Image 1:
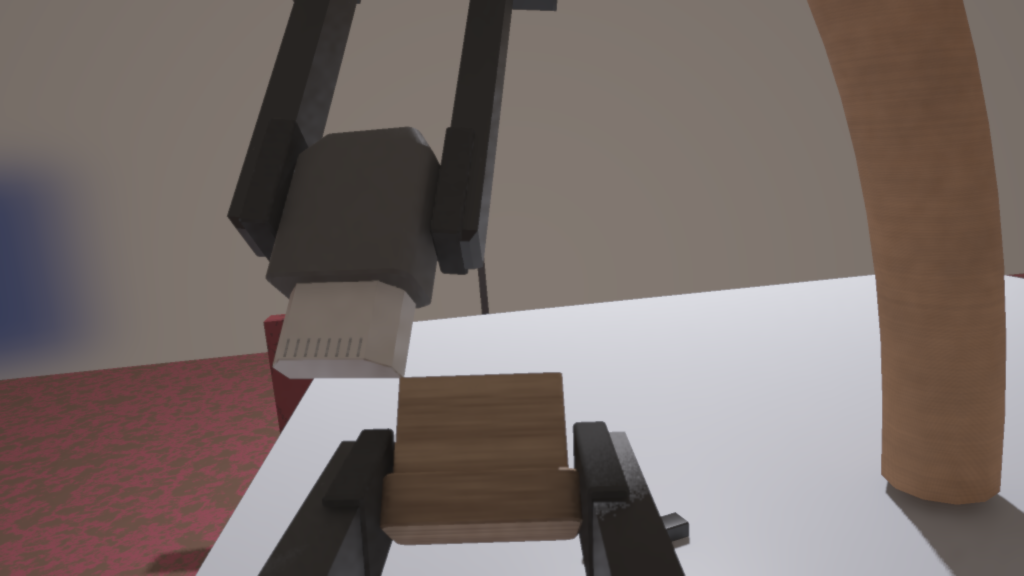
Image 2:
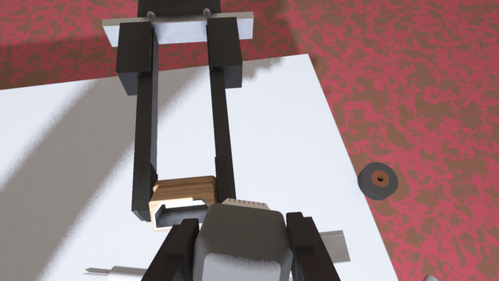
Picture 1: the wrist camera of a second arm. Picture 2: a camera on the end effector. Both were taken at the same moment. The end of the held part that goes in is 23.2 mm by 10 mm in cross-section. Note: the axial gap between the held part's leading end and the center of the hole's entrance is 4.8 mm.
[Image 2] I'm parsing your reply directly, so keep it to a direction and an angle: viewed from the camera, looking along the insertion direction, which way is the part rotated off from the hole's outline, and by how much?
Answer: clockwise 11.3°
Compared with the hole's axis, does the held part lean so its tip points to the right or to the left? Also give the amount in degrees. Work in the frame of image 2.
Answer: 6.5 degrees right
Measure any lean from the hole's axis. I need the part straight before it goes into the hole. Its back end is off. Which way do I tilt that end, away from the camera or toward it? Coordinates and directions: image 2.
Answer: Away from the camera.
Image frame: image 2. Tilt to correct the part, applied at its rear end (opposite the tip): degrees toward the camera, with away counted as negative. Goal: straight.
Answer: -2.9°
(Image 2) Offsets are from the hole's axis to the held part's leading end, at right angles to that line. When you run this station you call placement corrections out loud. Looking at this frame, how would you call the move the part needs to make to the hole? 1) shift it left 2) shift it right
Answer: 1
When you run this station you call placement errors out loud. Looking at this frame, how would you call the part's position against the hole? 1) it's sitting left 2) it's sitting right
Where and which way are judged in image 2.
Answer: 2
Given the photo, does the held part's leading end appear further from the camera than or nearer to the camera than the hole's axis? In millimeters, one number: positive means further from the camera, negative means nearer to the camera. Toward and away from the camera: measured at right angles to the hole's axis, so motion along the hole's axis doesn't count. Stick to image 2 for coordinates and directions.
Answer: -2.7
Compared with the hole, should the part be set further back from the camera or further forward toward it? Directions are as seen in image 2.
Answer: Further back
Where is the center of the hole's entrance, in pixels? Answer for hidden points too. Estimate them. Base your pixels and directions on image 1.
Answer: [482, 390]
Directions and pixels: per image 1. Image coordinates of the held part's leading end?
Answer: [333, 369]
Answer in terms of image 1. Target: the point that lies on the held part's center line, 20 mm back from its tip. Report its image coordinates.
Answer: [353, 270]
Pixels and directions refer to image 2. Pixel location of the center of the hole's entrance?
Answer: [182, 213]
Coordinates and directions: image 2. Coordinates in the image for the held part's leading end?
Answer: [245, 211]
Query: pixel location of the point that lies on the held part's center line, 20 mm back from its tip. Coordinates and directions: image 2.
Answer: [243, 231]
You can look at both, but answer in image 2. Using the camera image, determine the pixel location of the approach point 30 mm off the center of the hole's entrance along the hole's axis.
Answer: [174, 250]
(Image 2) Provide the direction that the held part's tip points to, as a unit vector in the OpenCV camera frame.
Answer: [0.01, -0.15, 0.99]
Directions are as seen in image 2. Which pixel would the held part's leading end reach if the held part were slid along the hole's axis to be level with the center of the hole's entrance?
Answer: [244, 207]
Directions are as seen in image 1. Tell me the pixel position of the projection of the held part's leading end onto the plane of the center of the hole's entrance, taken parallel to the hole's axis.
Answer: [330, 394]
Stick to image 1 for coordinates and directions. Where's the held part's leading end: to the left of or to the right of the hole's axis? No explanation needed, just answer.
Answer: Left
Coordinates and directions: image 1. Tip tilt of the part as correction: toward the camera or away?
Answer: As correction, the tip should be tilted 4.6° toward the camera.
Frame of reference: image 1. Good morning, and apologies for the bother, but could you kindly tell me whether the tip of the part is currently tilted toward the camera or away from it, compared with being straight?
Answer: Away
